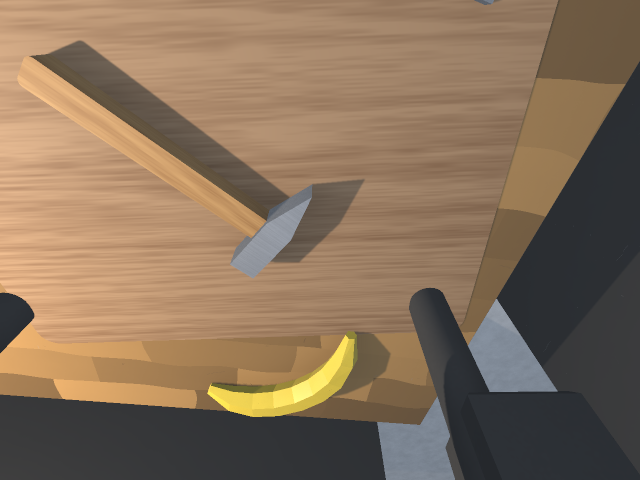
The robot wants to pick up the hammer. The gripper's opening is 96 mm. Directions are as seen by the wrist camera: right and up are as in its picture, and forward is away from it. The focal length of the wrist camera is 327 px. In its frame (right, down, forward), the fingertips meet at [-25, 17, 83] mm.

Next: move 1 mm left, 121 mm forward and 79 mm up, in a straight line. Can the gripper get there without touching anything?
Yes.

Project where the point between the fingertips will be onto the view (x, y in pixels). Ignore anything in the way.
[277, 139]

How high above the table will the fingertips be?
10 mm

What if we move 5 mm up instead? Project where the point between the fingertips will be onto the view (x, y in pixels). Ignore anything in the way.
[220, 284]

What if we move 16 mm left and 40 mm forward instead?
[210, 283]
